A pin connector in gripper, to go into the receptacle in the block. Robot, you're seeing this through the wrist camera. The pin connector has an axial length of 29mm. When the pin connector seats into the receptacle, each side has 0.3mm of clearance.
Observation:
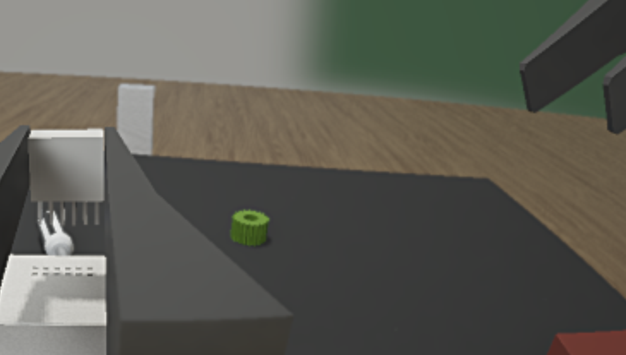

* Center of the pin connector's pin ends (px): [68, 222]
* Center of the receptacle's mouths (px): [62, 271]
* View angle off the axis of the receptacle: 60°
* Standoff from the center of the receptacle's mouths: 16.0 mm
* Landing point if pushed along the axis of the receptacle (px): [68, 266]
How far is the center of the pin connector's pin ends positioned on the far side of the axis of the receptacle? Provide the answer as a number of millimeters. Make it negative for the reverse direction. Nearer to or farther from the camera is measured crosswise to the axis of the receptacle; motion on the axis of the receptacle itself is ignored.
2.9
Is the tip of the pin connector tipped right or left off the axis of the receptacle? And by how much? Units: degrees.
Right, 1°
